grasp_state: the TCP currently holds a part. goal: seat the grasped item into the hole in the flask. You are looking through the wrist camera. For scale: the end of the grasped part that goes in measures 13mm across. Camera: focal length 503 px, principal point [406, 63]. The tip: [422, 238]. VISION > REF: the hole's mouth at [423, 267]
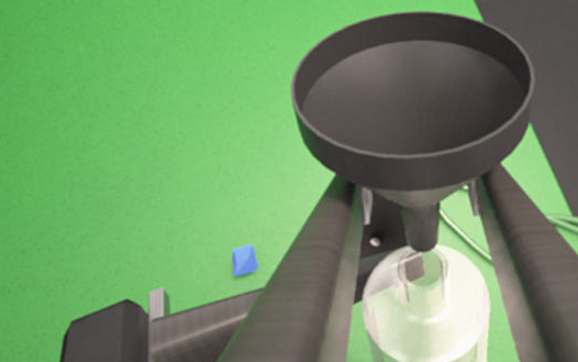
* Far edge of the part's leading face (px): [421, 225]
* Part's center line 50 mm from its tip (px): [415, 125]
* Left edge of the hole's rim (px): [402, 268]
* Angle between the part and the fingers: 68 deg
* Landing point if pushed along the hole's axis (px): [424, 267]
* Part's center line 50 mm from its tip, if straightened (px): [414, 125]
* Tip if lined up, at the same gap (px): [421, 238]
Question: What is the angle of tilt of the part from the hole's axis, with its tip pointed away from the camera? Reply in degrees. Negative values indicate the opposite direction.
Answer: 0
